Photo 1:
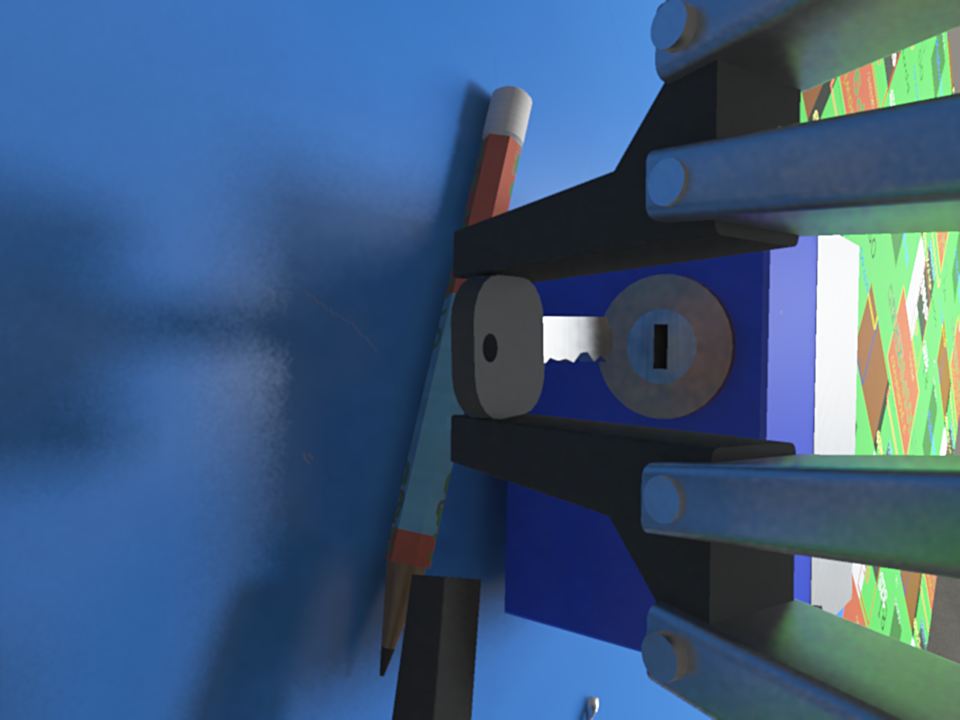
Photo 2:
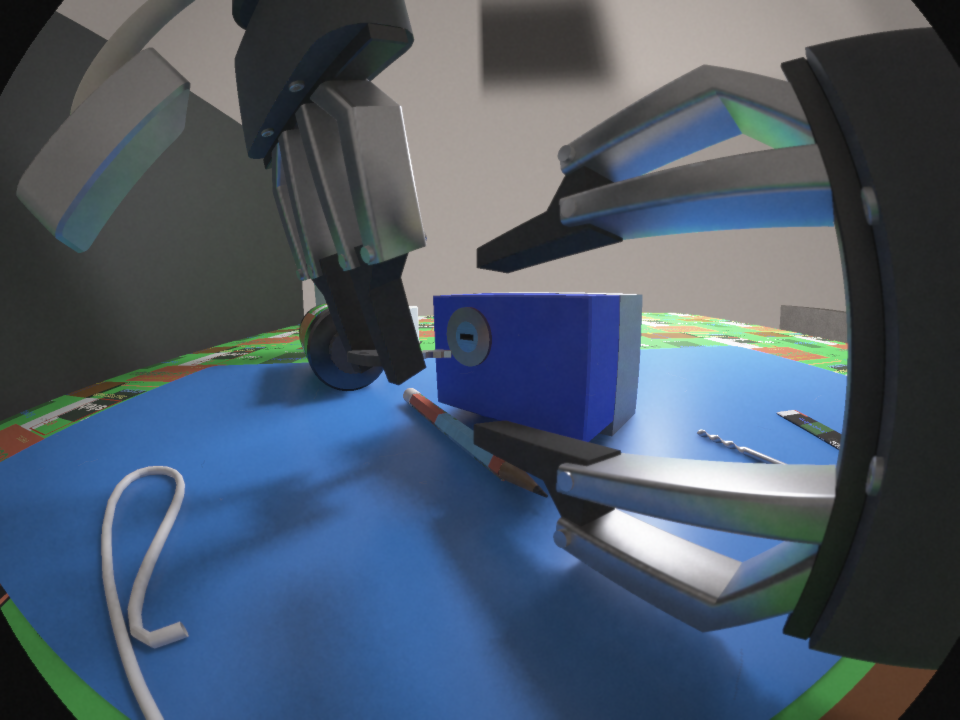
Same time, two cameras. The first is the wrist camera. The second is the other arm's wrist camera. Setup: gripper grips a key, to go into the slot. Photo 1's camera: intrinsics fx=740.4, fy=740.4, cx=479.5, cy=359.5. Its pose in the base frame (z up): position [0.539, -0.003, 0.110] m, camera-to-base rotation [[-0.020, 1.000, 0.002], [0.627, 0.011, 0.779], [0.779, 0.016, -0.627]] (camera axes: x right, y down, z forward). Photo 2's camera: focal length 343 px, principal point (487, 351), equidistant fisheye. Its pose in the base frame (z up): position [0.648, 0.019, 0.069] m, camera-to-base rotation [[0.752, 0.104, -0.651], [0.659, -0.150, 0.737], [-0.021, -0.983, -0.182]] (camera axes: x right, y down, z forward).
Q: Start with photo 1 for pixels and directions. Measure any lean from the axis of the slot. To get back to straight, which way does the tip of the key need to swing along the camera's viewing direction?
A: Toward the camera
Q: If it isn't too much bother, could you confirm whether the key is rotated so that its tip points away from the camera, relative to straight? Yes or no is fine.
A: Yes
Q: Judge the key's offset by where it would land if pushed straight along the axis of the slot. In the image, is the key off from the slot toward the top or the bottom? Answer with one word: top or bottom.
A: top
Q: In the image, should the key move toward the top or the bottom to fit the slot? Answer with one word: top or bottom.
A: bottom
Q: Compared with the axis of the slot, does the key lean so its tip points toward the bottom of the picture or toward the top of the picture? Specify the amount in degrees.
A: 2.8° up
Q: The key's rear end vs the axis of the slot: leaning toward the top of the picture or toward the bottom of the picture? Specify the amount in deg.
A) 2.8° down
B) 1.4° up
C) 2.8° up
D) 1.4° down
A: A
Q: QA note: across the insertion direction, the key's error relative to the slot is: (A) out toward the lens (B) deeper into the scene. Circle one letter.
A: B
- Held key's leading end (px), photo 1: (606, 340)
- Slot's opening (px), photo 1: (660, 346)
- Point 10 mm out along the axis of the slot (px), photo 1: (636, 345)
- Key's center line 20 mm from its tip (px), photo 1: (559, 342)
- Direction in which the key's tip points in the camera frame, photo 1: [0.53, -0.05, 0.85]
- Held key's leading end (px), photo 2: (449, 353)
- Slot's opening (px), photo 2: (466, 337)
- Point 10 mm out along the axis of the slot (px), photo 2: (451, 339)
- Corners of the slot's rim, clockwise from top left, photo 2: (460, 333), (473, 334), (473, 340), (460, 339)
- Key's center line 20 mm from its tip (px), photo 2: (415, 355)
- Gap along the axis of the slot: 10.5 mm
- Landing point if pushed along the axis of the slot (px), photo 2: (465, 349)
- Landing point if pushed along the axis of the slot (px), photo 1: (632, 341)
